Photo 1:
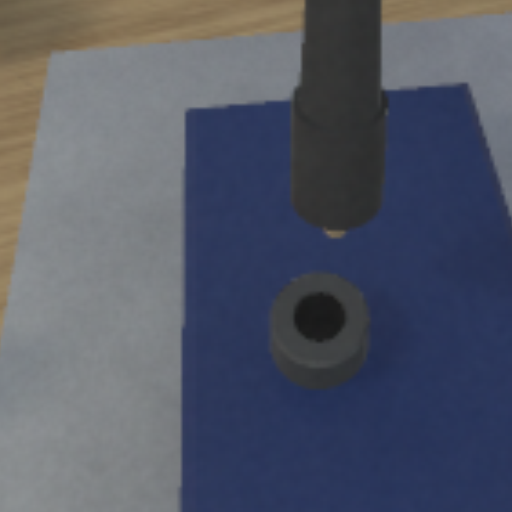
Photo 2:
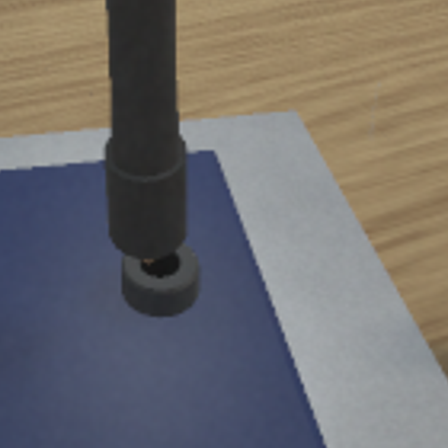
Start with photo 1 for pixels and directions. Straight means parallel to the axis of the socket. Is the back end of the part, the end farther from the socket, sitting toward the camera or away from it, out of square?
Away from it

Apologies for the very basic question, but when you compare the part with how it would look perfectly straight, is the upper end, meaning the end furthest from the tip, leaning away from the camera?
Yes

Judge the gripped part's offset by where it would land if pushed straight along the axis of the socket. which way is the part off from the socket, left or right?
right

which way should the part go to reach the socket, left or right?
left

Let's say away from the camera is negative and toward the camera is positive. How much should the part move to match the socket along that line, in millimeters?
+6 mm
